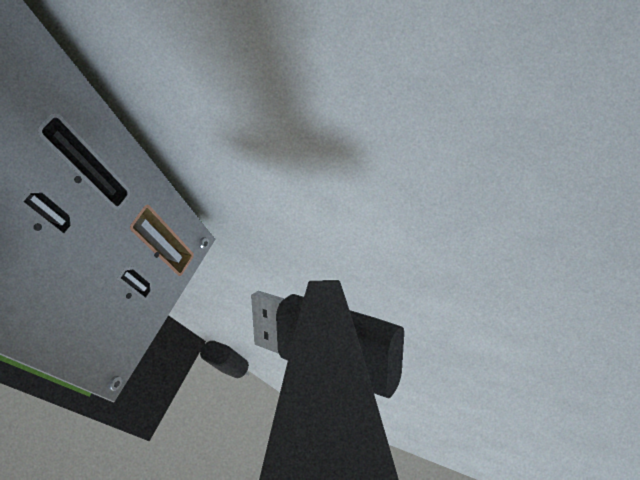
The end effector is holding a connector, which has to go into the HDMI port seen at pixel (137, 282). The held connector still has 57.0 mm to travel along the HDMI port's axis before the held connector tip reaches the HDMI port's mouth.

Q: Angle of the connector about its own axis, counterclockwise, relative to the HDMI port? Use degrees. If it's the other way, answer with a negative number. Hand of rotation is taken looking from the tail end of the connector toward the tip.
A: -37

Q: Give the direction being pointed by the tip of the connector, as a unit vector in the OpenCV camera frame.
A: [-0.84, -0.18, 0.51]

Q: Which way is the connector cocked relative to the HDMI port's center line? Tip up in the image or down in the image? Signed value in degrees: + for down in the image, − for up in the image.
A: 0

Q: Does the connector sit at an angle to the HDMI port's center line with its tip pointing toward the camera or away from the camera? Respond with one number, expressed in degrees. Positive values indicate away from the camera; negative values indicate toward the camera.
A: 5

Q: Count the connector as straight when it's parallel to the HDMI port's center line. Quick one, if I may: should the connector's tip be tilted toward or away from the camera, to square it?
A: Toward

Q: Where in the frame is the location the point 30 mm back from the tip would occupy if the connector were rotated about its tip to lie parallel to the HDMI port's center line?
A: [368, 353]

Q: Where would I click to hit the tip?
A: [257, 316]

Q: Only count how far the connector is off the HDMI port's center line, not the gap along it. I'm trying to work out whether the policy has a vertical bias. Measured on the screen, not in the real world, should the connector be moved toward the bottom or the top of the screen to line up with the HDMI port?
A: Bottom

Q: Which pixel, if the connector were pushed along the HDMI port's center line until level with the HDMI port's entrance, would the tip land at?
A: [106, 264]

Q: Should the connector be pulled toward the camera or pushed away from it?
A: pushed

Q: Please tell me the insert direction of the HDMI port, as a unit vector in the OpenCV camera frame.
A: [-0.88, -0.21, 0.43]

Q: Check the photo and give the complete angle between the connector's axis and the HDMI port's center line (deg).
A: 5°
